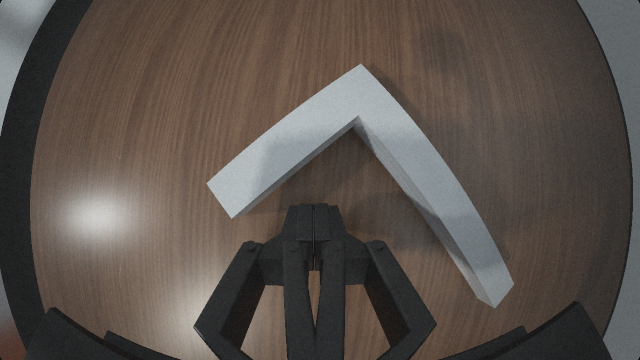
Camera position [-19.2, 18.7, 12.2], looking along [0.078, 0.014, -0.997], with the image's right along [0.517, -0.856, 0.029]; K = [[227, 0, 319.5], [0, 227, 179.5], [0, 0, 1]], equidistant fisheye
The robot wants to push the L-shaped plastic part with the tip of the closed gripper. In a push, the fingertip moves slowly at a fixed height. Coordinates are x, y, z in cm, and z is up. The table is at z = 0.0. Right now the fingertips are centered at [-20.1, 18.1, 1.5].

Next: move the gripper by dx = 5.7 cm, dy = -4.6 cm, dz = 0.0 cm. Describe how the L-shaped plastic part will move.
It slides along with almost no turn.
